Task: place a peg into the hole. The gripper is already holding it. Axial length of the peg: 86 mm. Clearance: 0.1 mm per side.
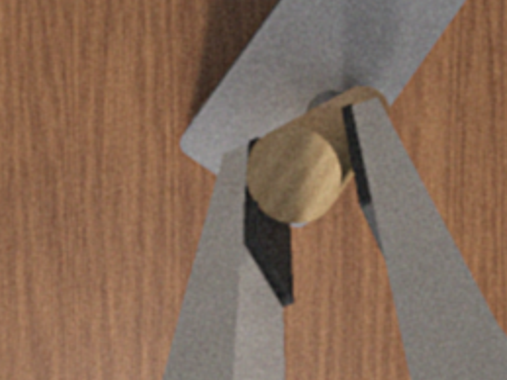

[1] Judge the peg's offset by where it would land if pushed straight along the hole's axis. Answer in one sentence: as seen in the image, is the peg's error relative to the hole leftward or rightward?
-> Its error is rightward.
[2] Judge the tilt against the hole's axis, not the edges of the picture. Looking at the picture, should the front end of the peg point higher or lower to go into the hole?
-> higher
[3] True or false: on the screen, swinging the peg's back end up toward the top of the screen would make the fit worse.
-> True
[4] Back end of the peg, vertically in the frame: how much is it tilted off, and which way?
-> 2°, up
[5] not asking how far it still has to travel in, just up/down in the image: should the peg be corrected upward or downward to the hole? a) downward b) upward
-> a
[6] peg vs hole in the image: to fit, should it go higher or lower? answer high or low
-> low
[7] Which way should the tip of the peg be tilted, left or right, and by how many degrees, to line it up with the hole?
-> Left, 19 degrees
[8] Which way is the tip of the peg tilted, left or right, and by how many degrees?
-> Right, 19 degrees
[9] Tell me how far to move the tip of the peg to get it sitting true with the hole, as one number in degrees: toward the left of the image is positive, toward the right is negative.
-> 19°
